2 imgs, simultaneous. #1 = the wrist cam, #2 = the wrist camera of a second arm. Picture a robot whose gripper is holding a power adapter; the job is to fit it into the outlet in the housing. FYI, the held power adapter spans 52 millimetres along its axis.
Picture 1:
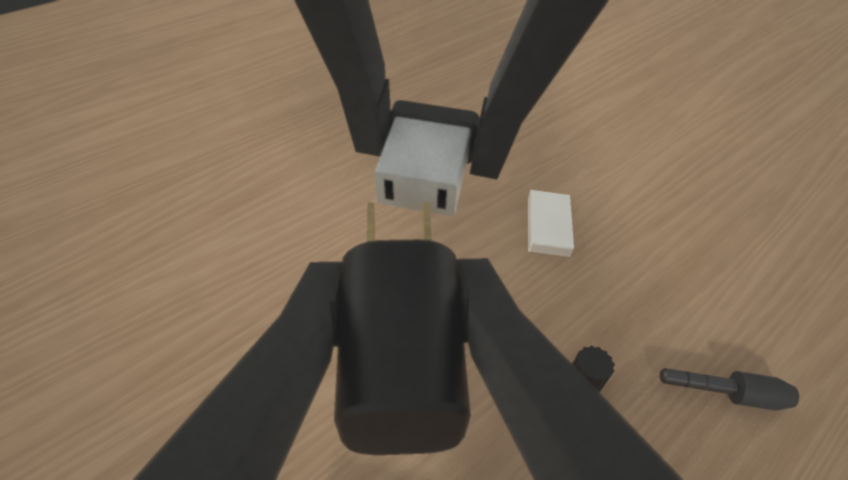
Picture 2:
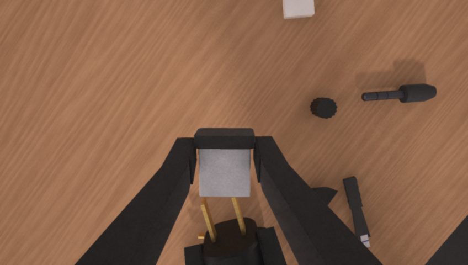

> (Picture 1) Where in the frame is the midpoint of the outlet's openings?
(415, 194)

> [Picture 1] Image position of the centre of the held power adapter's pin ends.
(398, 209)

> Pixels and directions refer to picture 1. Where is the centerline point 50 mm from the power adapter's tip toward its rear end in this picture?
(402, 423)

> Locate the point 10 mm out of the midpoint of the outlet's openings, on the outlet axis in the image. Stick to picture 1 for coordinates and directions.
(405, 227)

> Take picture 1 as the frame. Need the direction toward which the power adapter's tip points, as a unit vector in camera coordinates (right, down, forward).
[-0.04, -0.81, 0.58]

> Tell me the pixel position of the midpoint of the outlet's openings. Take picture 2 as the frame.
(225, 190)

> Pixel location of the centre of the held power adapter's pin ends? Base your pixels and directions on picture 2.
(217, 196)

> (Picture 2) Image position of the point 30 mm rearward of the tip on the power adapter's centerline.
(236, 259)

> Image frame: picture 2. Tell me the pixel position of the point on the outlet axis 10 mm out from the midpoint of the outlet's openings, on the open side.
(225, 213)

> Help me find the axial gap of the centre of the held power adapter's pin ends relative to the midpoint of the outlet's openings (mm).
3.6 mm

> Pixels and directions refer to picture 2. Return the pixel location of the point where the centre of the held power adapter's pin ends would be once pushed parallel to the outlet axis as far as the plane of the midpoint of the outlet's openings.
(217, 188)

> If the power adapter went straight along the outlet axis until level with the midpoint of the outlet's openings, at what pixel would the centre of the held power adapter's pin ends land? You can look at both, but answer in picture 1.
(402, 198)

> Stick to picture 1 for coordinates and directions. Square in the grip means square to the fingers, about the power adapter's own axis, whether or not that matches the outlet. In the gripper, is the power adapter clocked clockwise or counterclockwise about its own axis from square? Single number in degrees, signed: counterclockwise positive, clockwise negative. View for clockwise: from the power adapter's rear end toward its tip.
0

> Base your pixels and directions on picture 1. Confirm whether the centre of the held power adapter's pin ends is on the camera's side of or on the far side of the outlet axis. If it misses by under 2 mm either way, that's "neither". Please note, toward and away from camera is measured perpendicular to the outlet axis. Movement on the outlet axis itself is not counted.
Far side

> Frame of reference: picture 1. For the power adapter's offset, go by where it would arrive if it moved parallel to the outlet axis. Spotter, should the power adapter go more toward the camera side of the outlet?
Yes

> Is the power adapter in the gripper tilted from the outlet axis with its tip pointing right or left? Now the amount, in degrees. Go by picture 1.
Left, 15 degrees

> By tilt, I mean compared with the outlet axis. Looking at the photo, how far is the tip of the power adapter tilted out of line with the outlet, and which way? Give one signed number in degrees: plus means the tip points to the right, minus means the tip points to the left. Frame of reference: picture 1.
-15°

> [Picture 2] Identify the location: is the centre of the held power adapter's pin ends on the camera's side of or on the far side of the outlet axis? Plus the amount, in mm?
Far side, 2.3 mm

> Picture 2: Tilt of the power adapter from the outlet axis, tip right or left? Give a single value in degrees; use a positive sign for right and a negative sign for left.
-15
